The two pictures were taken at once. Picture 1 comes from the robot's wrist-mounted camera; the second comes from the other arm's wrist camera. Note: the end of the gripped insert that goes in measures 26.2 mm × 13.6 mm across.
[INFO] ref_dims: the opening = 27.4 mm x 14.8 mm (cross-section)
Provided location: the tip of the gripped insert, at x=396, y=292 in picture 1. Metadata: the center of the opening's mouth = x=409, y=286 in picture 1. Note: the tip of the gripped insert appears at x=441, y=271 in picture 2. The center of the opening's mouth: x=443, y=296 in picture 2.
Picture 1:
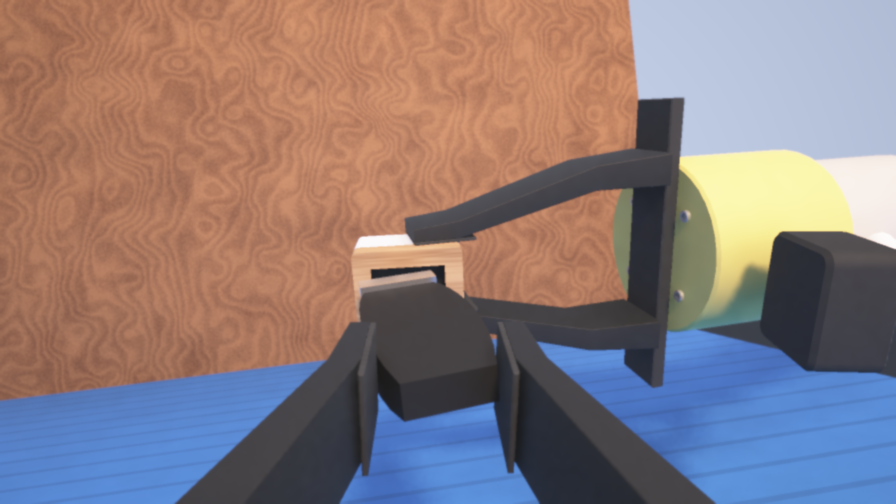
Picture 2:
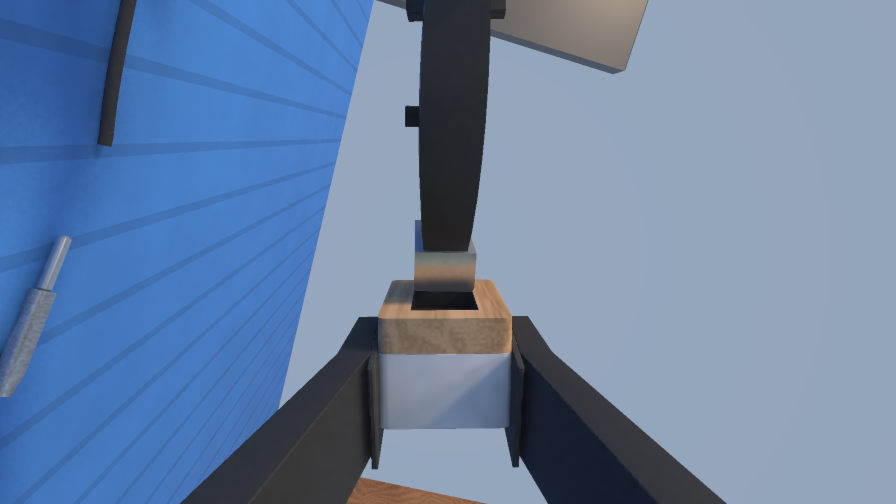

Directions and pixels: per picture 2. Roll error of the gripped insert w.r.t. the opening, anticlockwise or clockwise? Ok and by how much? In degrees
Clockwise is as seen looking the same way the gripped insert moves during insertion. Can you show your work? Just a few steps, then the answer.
Across its leading end, its midline runs from x=415, y=271 to x=466, y=272
Matched to the opening, that would run from x=415, y=270 to x=467, y=272
So it's rolled about 2° anticlockwise
=> 2° anticlockwise
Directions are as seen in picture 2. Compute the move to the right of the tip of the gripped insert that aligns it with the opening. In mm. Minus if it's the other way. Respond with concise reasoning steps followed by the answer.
Leading end at x=441, y=271, opening at x=443, y=296
Gap along the axis ≈ 5.2 mm
Pushed straight in, it lands at x=441, y=292
Its miss has a component of 2.4 px to the left
Scale that way ≈ 4.05 px/mm
Offset = 2.4 / 4.05 = 0.6 mm
=> 0.6
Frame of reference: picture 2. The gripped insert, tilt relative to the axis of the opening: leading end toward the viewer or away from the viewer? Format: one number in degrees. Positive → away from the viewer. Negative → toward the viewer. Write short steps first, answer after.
If it were straight, the gripped insert would be seen about 80° from end-on
It's seen about 69° from end-on
Its rear end leans 80 - 69 = 11° toward the viewer, so its leading end points away from the viewer
=> 11
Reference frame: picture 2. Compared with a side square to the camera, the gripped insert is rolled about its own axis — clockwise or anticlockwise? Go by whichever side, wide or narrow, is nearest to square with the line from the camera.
Anticlockwise
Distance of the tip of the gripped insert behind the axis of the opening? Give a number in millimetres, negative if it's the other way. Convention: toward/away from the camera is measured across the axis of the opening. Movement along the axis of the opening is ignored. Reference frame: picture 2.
4.5
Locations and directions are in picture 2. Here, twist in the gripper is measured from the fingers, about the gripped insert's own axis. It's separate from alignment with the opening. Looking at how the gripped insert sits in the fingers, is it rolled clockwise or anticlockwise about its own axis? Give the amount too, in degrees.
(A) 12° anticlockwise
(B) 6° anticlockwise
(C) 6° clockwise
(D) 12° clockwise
B
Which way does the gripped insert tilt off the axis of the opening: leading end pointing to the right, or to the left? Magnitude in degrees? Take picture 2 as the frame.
2° left
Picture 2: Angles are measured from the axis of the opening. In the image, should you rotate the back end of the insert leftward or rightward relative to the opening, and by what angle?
Leftward, 2°
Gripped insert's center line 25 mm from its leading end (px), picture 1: x=409, y=315
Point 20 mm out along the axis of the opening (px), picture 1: x=408, y=305
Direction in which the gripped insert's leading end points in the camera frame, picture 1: [-0.25, -0.21, 0.94]
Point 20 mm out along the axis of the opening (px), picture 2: x=443, y=213
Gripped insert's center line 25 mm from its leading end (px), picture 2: x=445, y=172
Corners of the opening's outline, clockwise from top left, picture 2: x=415, y=284, x=470, y=284, x=478, y=310, x=410, y=310
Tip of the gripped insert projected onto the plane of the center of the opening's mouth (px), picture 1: x=397, y=288
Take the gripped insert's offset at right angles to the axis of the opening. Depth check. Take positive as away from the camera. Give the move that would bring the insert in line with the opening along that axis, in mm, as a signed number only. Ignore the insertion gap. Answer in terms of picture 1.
-1.1
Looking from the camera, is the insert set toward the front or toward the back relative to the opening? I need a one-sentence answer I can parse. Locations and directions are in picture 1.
It is set toward the back.
